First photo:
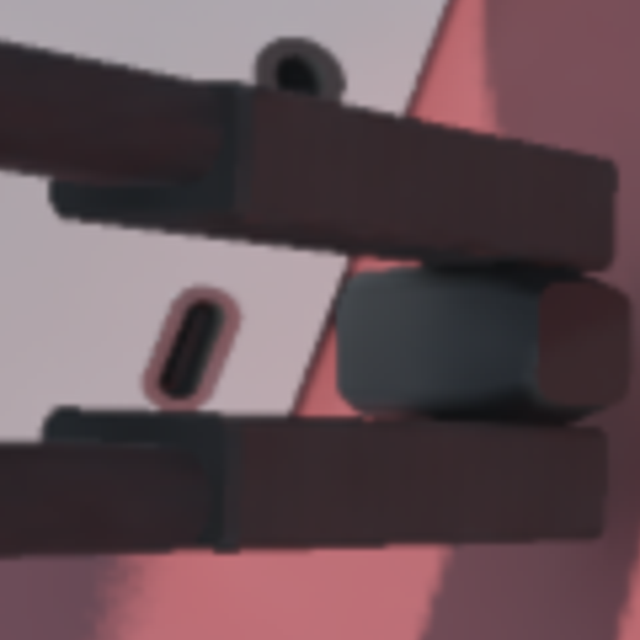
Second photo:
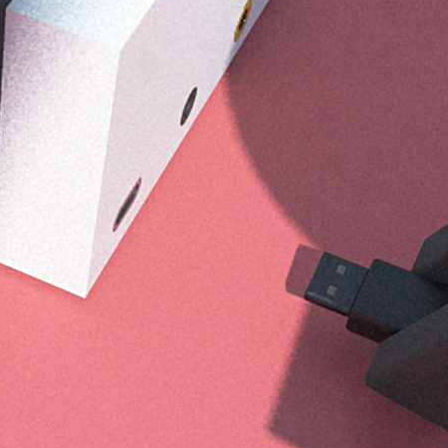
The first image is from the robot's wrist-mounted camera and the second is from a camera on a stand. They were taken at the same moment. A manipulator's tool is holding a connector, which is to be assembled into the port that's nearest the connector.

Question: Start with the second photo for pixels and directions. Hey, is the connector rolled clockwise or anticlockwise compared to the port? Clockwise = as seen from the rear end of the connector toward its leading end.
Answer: Anticlockwise

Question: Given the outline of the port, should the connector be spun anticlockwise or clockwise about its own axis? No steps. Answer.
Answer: Clockwise

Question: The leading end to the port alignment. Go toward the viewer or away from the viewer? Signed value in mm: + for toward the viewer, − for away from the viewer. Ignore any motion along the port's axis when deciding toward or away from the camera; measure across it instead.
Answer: -0.5

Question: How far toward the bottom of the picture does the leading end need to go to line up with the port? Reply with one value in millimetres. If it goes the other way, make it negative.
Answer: +0.5

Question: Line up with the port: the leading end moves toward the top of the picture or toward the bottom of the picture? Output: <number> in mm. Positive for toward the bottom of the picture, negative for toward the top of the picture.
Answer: +0.5

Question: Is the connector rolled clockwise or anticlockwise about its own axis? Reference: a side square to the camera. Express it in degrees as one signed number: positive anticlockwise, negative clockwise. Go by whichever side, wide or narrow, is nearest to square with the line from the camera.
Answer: -25.3
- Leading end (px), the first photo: (354, 345)
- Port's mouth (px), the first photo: (192, 349)
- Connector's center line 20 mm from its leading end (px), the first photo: (493, 344)
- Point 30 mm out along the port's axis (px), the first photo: (365, 349)
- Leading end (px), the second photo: (313, 275)
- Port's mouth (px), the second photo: (127, 204)
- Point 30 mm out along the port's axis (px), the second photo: (314, 278)
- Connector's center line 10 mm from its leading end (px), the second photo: (379, 301)
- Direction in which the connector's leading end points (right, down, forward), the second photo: [-0.89, -0.38, 0.27]
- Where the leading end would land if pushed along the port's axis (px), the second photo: (127, 201)
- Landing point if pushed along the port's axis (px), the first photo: (183, 345)
